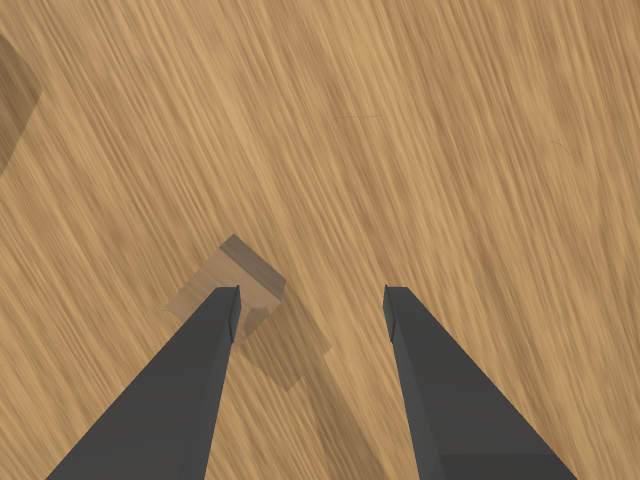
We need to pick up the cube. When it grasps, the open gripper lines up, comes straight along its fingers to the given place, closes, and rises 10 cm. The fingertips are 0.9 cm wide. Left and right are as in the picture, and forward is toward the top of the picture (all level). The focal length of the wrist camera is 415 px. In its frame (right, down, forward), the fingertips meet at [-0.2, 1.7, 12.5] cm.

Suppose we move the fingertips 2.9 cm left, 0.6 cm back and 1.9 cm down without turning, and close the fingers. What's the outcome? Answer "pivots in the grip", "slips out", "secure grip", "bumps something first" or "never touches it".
secure grip

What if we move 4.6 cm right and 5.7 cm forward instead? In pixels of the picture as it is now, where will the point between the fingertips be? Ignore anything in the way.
[478, 97]

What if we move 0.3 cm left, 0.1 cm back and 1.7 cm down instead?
[304, 282]

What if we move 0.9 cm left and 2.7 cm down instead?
[287, 272]
